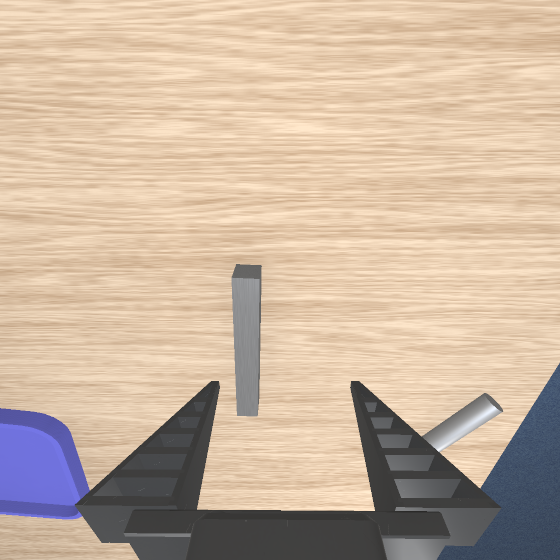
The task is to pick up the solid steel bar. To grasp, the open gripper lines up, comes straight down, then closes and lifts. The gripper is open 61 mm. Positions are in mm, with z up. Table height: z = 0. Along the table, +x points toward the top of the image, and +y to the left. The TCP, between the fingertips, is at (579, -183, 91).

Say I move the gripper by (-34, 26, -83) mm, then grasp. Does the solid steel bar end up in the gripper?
Yes
